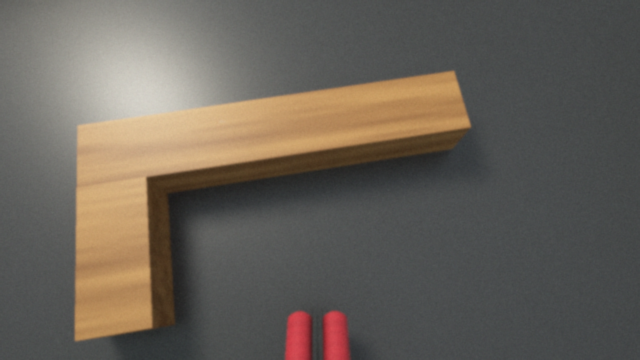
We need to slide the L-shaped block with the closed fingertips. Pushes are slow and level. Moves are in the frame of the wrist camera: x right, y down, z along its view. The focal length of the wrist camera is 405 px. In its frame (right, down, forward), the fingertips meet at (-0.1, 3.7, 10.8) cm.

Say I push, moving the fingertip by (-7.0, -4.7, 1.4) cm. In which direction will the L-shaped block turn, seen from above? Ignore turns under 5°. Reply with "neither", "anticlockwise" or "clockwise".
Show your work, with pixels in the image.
The push goes from (317, 318) to (87, 145).
In the image, it goes mostly left.
The center of mass is at (240, 167).
The push's line passes below the center of mass.
Pushing left, below the center of mass, turns it clockwise.
Answer: clockwise
